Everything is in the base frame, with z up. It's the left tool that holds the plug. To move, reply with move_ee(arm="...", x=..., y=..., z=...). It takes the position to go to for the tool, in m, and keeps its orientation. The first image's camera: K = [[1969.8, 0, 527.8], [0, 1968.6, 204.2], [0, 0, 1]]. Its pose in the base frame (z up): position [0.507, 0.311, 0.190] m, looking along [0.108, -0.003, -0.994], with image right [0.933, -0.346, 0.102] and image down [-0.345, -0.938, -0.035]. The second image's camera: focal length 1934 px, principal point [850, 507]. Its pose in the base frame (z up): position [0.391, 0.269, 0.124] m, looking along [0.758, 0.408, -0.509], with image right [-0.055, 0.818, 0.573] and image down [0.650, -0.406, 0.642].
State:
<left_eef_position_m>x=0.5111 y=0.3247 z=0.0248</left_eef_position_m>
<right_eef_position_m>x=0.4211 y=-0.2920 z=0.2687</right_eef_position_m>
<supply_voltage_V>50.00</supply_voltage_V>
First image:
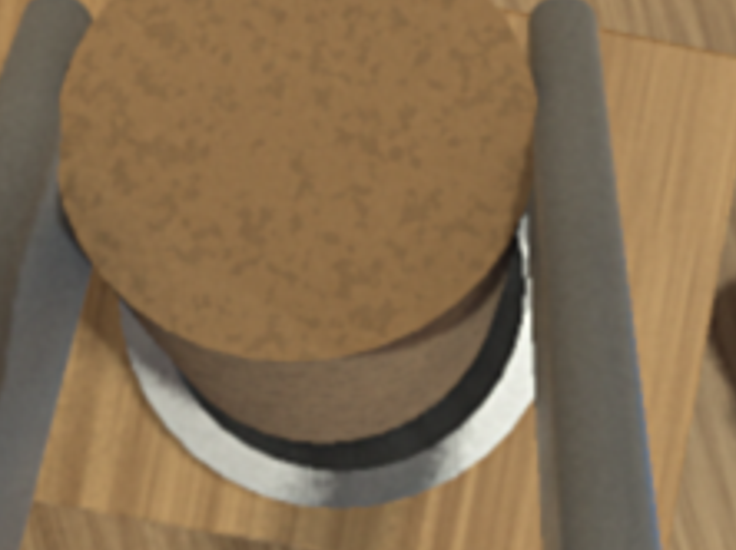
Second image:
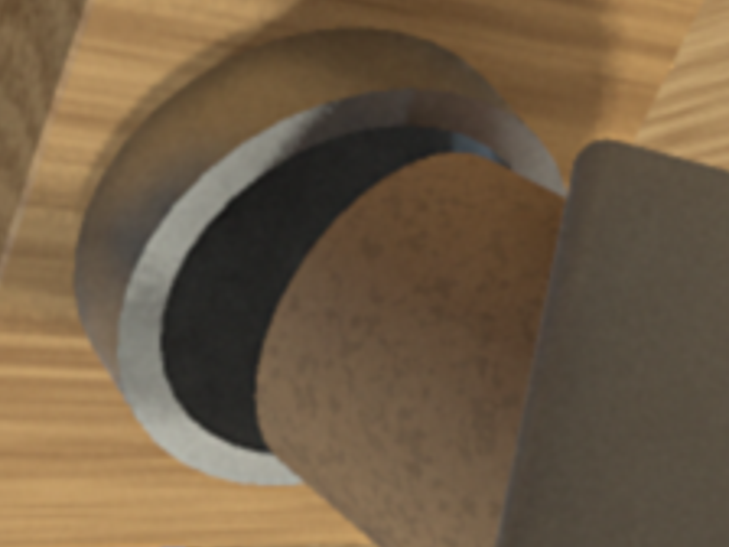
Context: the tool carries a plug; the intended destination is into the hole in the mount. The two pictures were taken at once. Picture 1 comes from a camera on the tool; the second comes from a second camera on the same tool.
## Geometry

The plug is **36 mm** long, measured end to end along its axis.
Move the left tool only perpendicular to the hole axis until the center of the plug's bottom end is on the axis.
move_ee(arm="left", x=0.5121, y=0.3232, z=0.0248)
